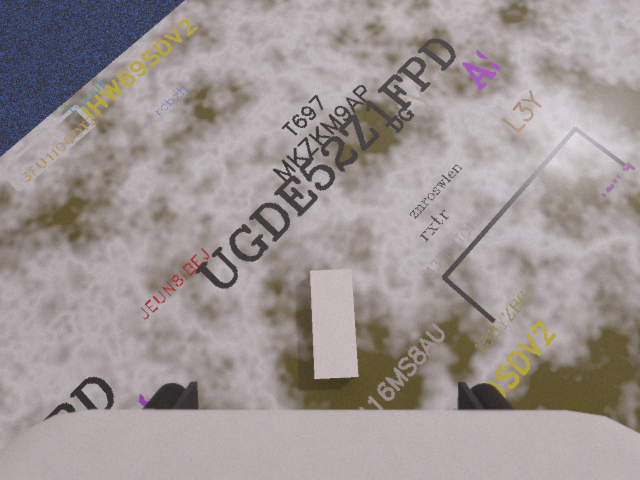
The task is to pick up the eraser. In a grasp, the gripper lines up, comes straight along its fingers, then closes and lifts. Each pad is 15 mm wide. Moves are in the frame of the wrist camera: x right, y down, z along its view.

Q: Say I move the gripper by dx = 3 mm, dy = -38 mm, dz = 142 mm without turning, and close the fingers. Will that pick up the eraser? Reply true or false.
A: false

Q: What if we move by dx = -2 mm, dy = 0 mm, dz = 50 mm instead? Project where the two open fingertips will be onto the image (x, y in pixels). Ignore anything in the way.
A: [231, 354] and [406, 354]

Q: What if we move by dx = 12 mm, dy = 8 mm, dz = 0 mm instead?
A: [248, 442] and [506, 443]
